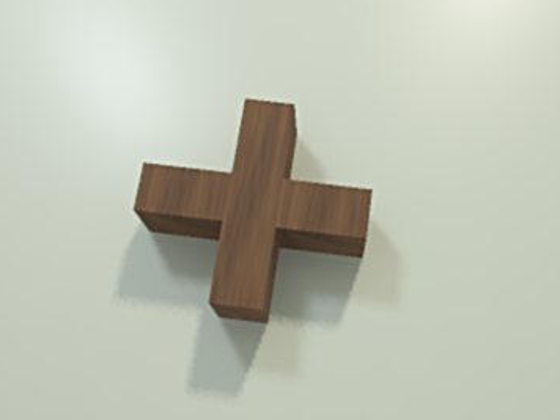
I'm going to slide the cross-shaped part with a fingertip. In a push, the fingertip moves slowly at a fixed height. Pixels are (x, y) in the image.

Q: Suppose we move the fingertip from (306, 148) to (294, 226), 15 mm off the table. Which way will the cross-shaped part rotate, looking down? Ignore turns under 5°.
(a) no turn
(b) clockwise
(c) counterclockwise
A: b
